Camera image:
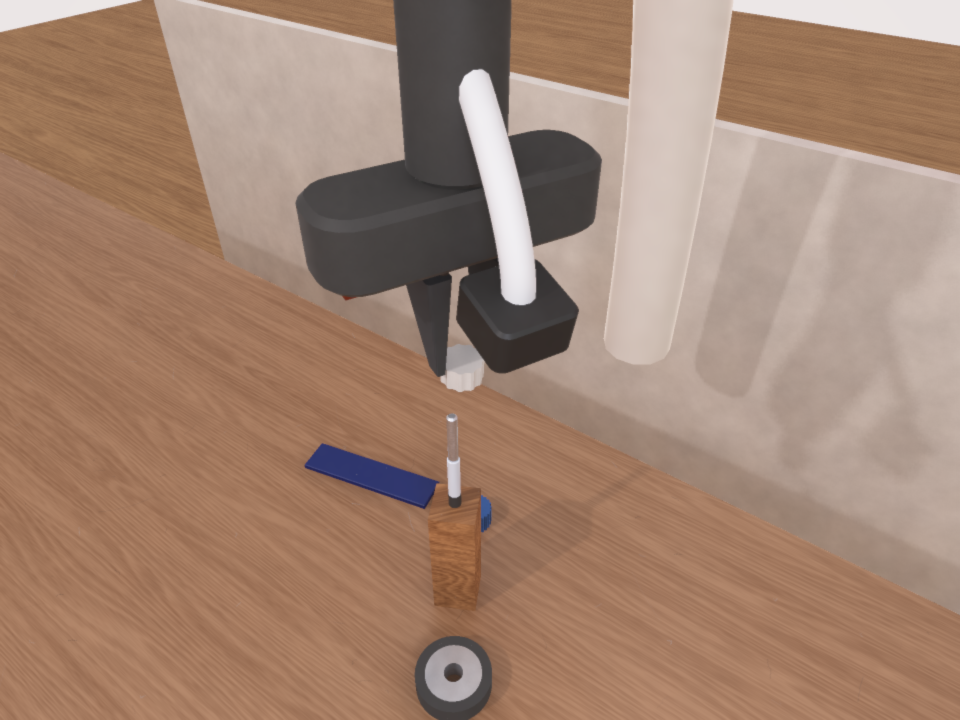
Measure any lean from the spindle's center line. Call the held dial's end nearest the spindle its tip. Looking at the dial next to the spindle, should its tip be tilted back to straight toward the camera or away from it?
Its tip should be tilted back toward the camera.
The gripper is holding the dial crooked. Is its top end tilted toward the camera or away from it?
toward
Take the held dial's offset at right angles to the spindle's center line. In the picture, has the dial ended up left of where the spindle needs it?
No
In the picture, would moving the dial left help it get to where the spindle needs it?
Yes
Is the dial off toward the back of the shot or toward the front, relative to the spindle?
Toward the back
